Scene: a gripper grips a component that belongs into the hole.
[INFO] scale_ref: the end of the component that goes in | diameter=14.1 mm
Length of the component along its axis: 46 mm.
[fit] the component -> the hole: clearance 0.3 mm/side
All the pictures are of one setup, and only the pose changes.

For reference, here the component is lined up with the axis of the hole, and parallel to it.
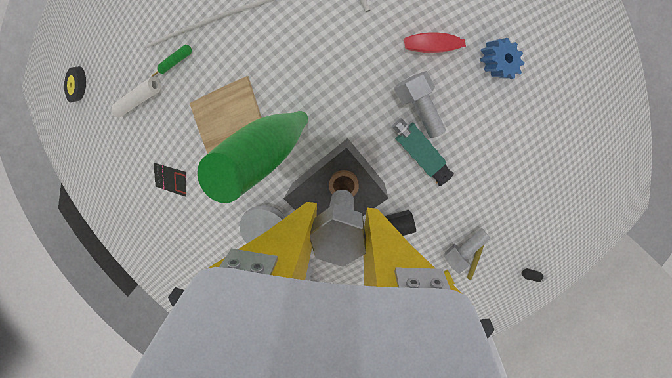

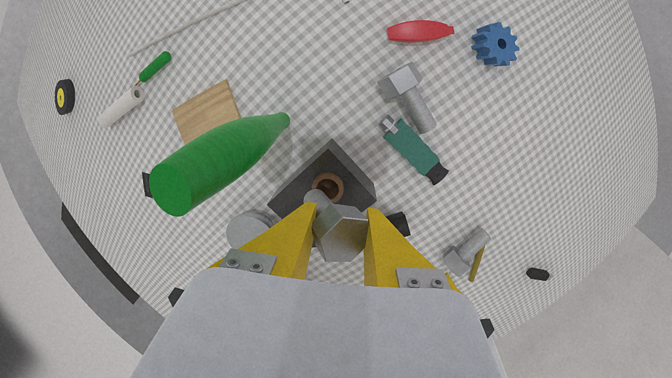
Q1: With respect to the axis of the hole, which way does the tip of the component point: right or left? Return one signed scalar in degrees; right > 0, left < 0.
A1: -27
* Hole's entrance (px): x=327, y=189
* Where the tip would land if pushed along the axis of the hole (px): x=317, y=191

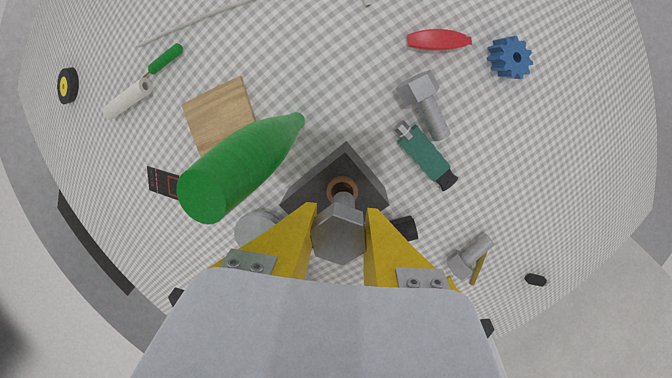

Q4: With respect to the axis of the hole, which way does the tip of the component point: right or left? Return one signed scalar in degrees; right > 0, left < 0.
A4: 1
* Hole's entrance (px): x=342, y=192
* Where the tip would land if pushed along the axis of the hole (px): x=344, y=194

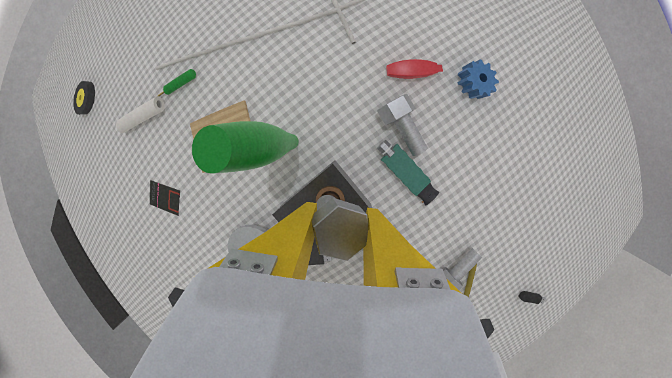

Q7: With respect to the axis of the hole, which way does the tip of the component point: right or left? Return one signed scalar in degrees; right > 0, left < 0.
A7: -14
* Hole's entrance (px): x=330, y=201
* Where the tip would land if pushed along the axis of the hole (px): x=329, y=196

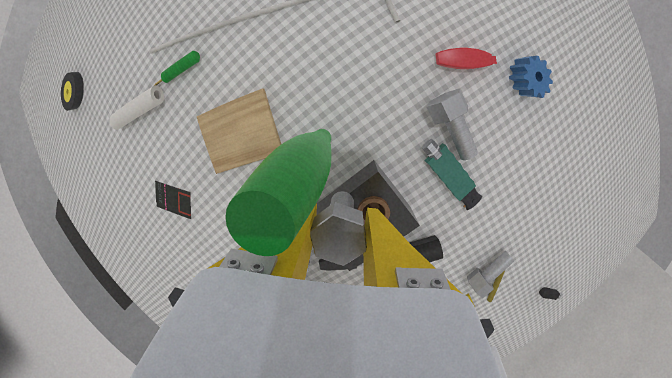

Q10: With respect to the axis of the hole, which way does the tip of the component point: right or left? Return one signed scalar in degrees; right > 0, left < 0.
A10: 0
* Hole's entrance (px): x=373, y=213
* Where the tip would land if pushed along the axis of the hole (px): x=342, y=201

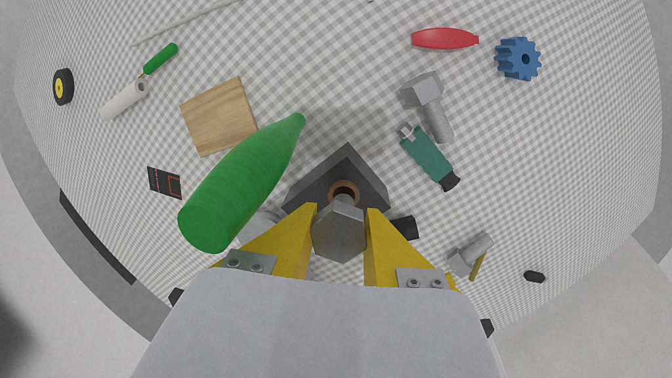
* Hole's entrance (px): x=343, y=196
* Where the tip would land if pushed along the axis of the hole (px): x=343, y=196

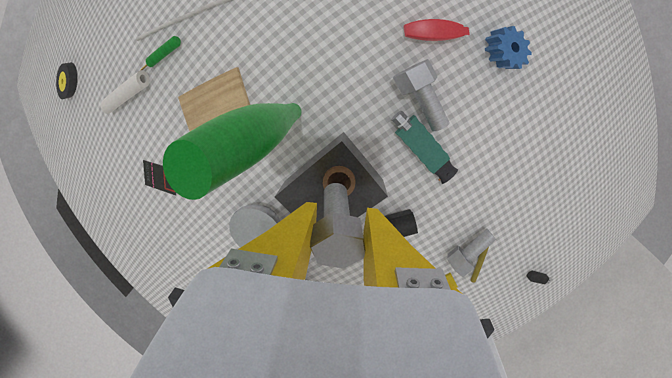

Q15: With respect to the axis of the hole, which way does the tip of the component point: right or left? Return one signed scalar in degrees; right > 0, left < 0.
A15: -8
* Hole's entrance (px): x=338, y=183
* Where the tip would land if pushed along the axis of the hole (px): x=336, y=185

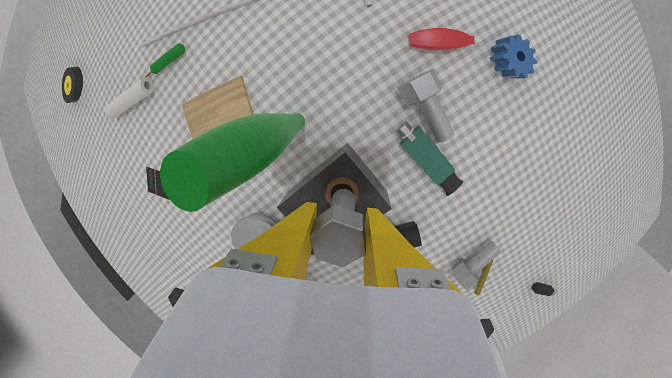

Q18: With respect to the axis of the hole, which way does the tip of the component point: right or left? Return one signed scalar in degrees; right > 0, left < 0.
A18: -1
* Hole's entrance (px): x=342, y=194
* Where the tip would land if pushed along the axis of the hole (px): x=344, y=196
